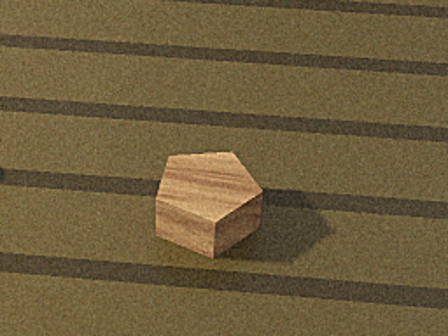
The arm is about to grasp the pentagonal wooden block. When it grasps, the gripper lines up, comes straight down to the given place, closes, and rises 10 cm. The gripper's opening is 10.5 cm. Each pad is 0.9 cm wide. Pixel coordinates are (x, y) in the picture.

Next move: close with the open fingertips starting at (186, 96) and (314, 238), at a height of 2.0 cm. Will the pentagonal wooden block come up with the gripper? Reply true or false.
false
